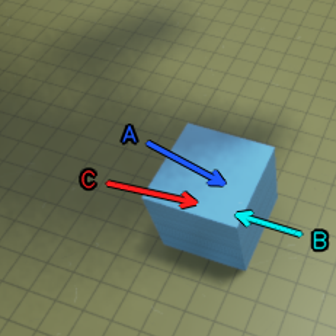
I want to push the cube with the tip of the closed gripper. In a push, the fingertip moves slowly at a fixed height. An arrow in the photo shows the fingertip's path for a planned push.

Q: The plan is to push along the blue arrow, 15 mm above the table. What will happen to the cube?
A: It slides, and turns clockwise by about 35° (seen from above).
